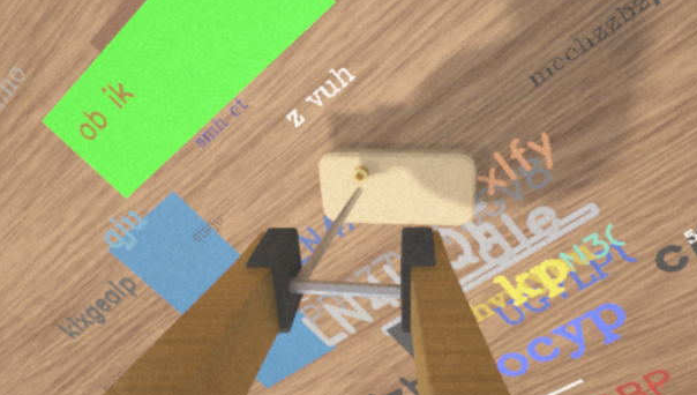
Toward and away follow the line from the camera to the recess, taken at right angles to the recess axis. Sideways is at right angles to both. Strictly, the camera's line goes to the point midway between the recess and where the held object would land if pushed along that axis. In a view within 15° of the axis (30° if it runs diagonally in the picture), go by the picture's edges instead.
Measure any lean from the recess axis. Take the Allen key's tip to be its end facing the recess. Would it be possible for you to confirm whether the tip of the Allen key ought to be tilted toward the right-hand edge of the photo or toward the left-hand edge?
It ought to be tilted toward the left-hand edge.
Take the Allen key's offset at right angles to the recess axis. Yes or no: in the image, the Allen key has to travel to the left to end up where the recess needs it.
Yes
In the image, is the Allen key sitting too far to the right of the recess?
Yes
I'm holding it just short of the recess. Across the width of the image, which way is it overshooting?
To the right.
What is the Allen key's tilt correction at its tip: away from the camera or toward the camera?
The tip needs 6° toward the camera.
